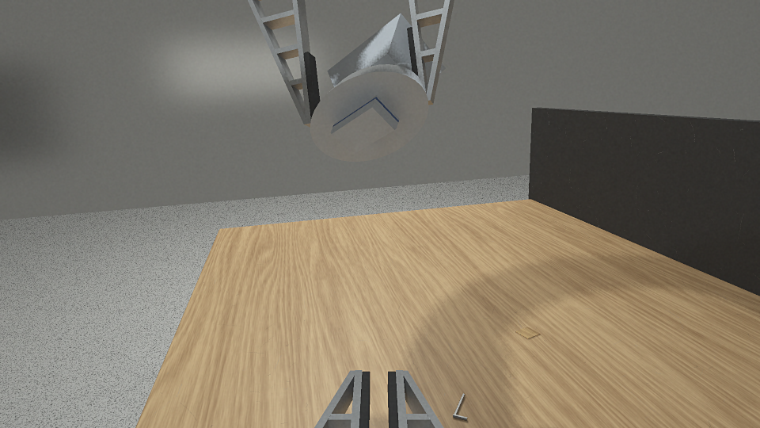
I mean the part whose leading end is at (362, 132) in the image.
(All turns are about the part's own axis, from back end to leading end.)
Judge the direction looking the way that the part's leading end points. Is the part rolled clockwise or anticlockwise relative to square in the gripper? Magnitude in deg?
Clockwise, 26 deg
